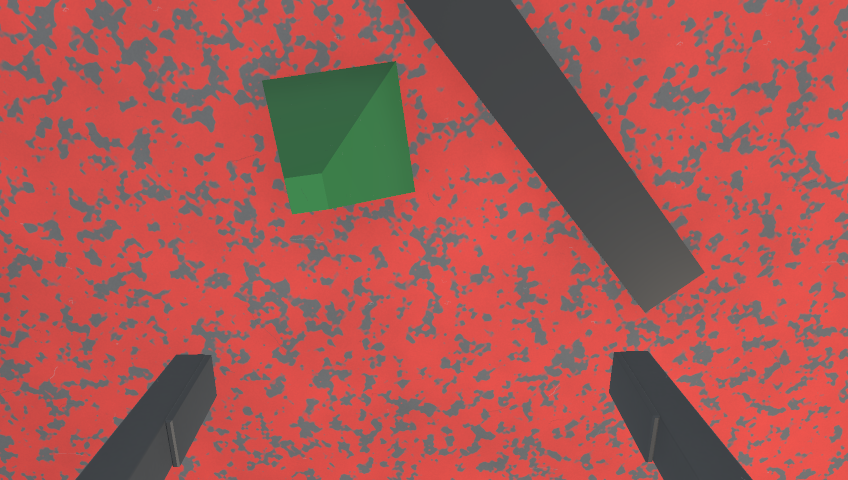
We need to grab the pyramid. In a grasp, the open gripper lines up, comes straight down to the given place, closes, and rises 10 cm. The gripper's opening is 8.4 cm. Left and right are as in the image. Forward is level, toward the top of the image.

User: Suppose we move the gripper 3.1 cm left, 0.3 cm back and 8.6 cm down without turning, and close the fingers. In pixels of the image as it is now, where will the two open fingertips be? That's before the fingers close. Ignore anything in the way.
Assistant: (202, 245) and (444, 244)

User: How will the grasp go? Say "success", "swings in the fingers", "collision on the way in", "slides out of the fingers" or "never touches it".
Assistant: never touches it

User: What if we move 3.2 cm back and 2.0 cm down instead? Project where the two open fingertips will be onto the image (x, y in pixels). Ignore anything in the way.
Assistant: (252, 438) and (574, 435)

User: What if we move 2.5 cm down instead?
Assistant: (244, 319) and (577, 317)

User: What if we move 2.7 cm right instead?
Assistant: (342, 373) and (735, 370)

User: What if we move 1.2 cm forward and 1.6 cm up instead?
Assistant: (178, 365) and (646, 361)

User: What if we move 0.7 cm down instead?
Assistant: (224, 356) and (600, 354)

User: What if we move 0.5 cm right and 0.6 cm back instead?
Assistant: (241, 400) and (630, 397)
